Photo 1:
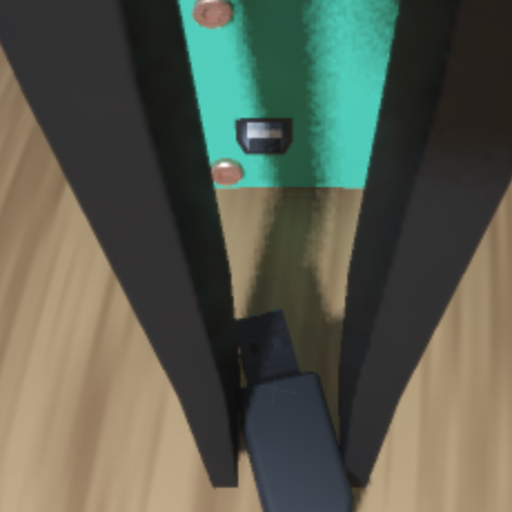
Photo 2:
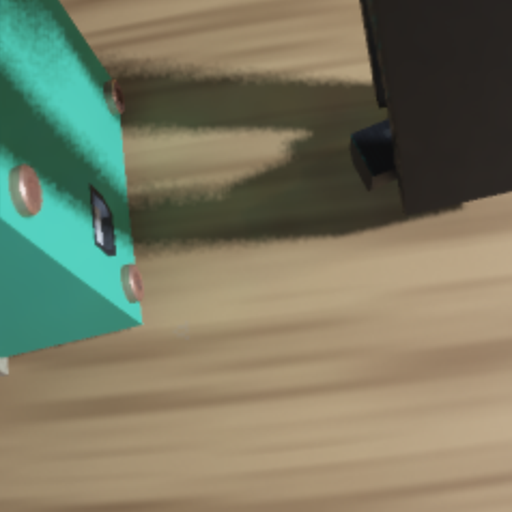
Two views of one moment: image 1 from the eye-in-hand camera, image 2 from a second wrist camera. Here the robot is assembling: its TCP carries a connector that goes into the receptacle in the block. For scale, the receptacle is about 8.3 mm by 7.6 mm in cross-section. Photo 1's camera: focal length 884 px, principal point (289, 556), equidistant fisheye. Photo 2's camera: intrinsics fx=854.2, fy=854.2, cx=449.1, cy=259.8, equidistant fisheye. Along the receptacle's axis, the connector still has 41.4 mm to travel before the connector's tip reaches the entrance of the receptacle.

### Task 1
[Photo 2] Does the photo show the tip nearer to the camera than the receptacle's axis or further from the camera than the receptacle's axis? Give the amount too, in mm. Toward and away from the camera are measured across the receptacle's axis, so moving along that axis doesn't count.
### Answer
further, 0.5 mm
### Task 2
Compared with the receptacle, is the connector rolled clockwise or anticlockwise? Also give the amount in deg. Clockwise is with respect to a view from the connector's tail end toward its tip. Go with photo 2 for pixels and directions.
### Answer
clockwise, 0.1°
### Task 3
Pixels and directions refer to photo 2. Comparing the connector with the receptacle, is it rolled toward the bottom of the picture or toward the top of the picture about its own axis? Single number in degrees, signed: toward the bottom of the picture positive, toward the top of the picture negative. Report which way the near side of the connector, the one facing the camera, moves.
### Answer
-0.1
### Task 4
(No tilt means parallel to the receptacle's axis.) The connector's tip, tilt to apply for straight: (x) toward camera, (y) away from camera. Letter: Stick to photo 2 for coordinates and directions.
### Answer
y
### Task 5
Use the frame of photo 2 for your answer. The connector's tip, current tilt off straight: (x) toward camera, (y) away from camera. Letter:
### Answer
x
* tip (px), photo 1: (257, 323)
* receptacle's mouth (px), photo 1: (264, 136)
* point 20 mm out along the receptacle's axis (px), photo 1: (262, 217)
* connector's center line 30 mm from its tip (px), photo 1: (305, 500)
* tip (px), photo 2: (360, 166)
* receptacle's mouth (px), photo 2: (103, 224)
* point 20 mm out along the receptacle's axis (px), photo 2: (223, 193)
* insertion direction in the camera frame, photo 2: [-0.97, 0.23, -0.07]
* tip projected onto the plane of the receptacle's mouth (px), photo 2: (105, 229)
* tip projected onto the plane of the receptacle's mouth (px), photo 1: (261, 140)
